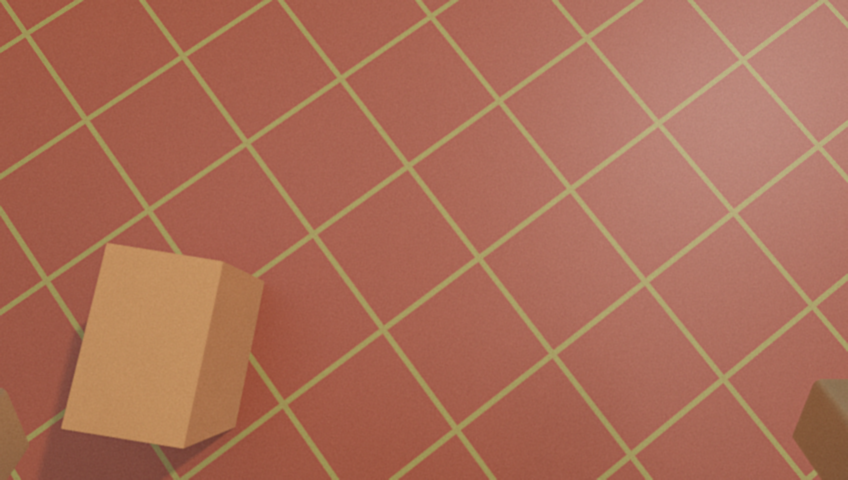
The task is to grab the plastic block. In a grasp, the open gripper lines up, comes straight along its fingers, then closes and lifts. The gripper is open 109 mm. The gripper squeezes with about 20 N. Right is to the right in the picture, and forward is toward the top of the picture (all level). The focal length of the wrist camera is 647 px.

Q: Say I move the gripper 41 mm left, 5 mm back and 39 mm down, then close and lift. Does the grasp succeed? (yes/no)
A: yes

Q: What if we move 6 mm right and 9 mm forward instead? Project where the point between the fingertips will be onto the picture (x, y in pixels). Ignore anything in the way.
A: (455, 352)

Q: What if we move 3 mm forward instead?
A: (414, 395)

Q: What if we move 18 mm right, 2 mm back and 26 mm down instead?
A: (516, 412)

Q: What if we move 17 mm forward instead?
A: (414, 295)

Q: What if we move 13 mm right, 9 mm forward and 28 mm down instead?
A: (486, 348)

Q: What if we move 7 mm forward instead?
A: (414, 363)

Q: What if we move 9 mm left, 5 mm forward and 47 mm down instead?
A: (370, 371)
